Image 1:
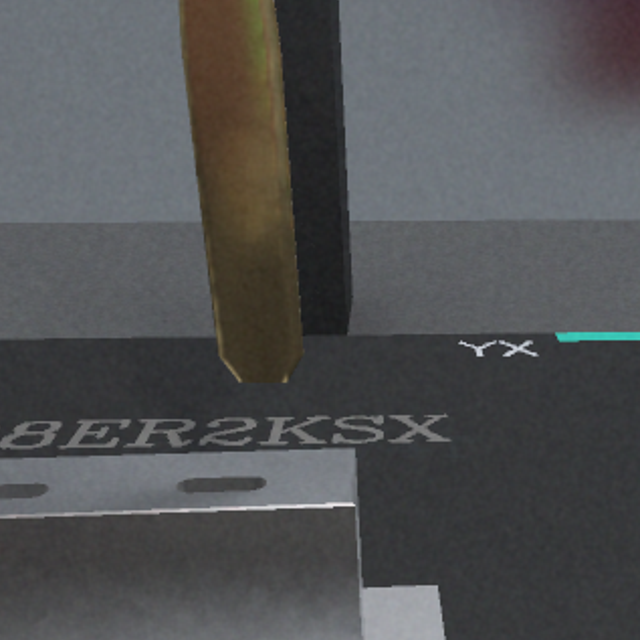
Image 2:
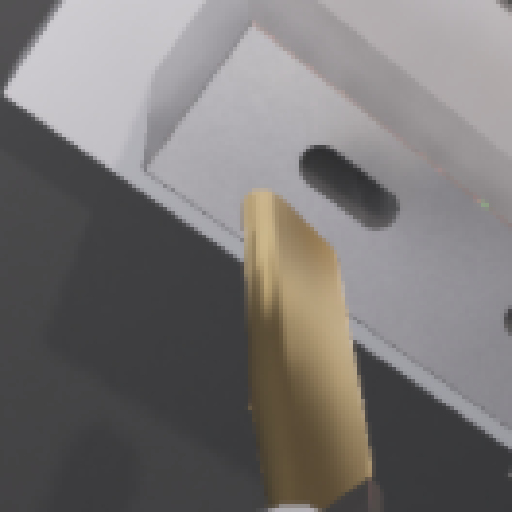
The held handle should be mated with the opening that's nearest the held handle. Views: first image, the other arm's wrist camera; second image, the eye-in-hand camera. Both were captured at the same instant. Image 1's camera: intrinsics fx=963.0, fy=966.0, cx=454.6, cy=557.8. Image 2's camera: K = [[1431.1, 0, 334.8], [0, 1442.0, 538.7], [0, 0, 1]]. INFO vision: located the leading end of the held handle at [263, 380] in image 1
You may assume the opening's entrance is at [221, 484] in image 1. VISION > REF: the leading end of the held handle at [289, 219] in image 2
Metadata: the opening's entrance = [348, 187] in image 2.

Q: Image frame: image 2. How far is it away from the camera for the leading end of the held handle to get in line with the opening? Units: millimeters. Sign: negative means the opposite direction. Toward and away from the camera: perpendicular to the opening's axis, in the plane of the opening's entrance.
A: 3.7
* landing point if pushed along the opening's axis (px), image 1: [272, 475]
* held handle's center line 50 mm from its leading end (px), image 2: [315, 465]

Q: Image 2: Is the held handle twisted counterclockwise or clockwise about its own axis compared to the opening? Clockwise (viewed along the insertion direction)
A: clockwise

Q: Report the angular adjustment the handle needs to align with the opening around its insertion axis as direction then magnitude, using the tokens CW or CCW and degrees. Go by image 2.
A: CCW 7

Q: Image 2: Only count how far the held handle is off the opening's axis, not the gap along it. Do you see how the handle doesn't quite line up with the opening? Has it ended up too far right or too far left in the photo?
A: It's ended up too far left.

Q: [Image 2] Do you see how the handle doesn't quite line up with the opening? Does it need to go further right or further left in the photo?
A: It needs to go further right.
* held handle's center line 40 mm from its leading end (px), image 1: [234, 83]
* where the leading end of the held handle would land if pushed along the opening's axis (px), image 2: [283, 167]

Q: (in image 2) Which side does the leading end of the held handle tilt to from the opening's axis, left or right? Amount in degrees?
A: 0°
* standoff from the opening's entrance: 15.7 mm

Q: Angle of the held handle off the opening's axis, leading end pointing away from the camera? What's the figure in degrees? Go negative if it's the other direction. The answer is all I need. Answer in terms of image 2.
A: 0
